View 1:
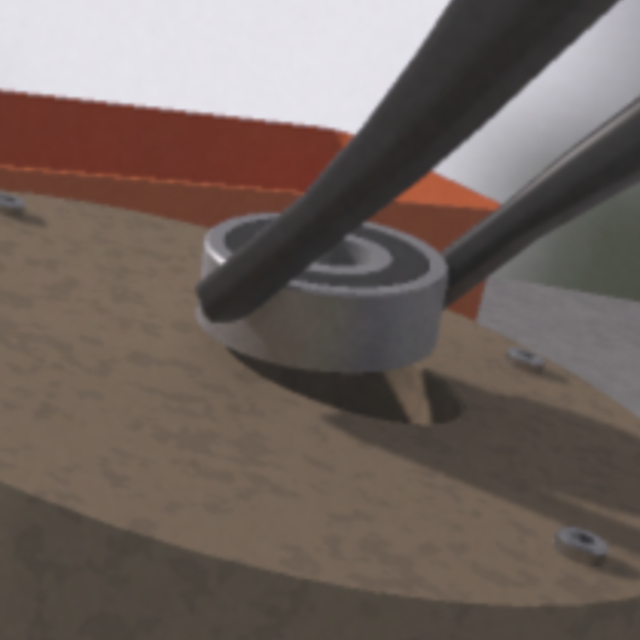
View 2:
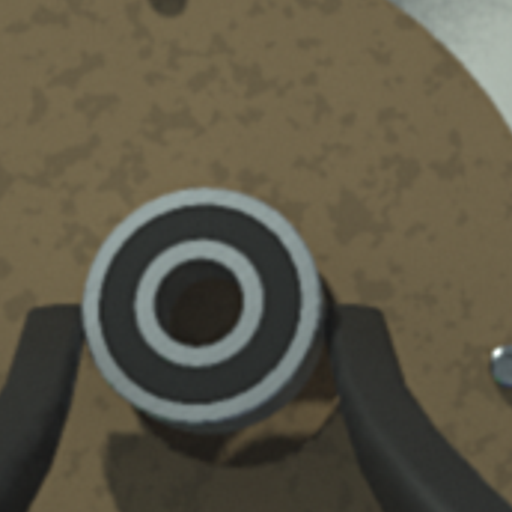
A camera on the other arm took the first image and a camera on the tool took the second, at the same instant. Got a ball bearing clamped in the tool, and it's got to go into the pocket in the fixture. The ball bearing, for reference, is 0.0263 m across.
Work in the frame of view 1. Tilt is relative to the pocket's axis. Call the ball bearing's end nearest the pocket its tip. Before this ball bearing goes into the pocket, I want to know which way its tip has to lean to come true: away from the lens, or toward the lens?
Toward the lens

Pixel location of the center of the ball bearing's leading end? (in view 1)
(317, 324)

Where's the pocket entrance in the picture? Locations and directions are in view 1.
(345, 370)

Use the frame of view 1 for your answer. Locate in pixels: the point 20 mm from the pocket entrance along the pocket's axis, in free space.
(400, 199)

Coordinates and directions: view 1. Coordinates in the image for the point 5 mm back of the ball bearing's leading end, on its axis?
(323, 281)

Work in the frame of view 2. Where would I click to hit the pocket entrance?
(237, 352)

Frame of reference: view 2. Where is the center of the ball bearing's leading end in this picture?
(212, 320)

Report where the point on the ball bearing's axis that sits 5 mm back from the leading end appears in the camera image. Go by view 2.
(204, 310)

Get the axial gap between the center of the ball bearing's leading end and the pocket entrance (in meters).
0.0041

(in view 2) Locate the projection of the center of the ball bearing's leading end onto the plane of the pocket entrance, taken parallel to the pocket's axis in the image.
(212, 325)

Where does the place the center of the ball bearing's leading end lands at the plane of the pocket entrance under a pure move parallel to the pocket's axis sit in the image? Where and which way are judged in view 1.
(307, 359)

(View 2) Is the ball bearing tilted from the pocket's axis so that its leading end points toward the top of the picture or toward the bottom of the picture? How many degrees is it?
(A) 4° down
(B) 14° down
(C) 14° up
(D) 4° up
A

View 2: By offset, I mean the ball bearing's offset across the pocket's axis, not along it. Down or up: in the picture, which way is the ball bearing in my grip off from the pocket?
up

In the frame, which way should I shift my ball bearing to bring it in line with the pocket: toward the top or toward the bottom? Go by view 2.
bottom
